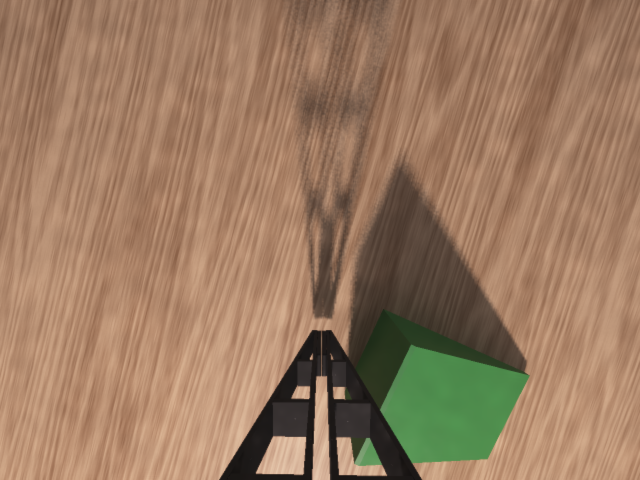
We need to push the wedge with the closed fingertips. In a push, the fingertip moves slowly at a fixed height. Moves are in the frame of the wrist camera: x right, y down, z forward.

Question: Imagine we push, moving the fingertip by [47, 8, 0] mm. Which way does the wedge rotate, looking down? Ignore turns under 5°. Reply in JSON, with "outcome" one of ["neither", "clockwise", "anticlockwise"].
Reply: {"outcome": "clockwise"}
